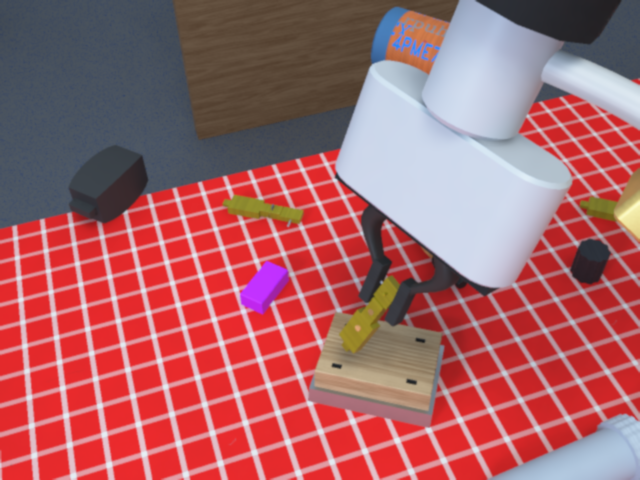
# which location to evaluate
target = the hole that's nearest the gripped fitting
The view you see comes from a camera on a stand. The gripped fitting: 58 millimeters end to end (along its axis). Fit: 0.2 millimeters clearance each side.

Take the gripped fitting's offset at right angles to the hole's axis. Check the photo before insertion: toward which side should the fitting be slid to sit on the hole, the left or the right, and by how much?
The left, 4.2 mm
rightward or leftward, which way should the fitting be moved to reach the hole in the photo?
leftward
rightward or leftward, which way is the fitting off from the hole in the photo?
rightward
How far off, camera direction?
2.1 mm too close to the camera.
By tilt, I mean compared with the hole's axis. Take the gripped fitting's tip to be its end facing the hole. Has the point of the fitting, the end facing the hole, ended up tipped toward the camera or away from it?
Away from it
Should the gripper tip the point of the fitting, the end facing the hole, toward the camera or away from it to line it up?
Toward the camera
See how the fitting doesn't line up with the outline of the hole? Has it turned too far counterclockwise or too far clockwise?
clockwise
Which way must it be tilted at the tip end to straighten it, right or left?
right
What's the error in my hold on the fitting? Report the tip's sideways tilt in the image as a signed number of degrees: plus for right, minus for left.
-23°
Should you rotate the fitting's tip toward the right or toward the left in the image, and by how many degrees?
Toward the right, 23°
